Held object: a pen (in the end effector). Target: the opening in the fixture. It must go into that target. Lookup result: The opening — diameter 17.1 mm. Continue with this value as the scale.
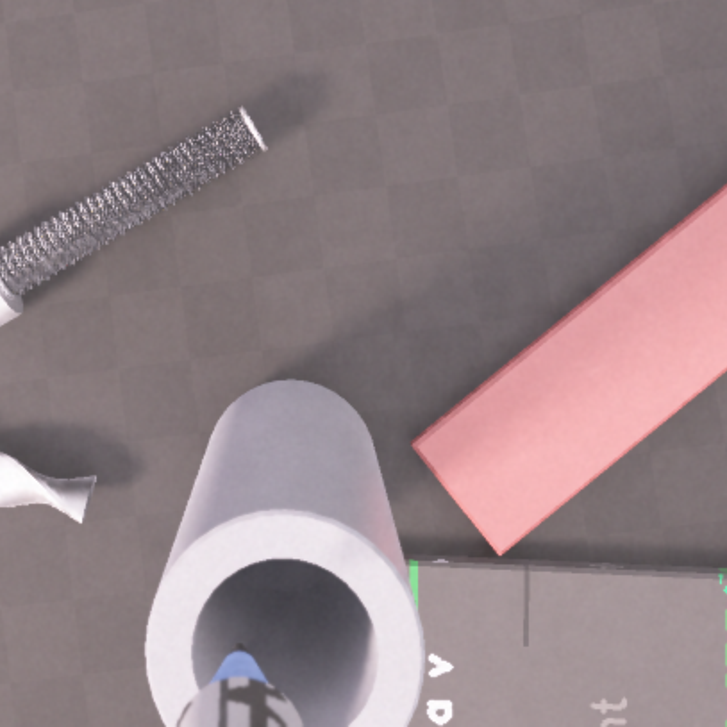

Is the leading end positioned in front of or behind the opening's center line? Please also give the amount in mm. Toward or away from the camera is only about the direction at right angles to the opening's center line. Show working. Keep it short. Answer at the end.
Leading end at (239, 648), opening at (284, 654)
Gap along the axis ≈ 7.0 mm
Pushed straight in, it lands at (243, 619)
Its miss has a component of 30.3 px toward the viewer
Scale that way ≈ 11.29 px/mm
Offset = 30.3 / 11.29 = 2.7 mm
Answer: in front, 2.7 mm

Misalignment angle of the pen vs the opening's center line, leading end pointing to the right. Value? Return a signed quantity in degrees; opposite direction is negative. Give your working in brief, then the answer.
Leading end at (239, 648)
10 mm back along its center line: (239, 693)
If it were straight, that would be at (232, 697)
The difference has a component of 6.1 px to the right
At about 12.9 px/mm, that's 6.1 / 12.9 = 0.5 mm
Its tail end leans asin(0.5 / 10) = 3° that way, so its leading end points to the left
Answer: -3

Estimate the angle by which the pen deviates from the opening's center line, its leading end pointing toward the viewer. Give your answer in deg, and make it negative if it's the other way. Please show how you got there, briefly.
If it were straight, the pen would be seen about 20° from end-on
It's seen about 19° from end-on
Its tail end leans 20 - 19 = 1° toward the viewer, so its leading end points away from the viewer
Answer: -1
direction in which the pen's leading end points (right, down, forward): [0.00, 0.10, 0.99]
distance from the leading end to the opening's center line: 4.8 mm
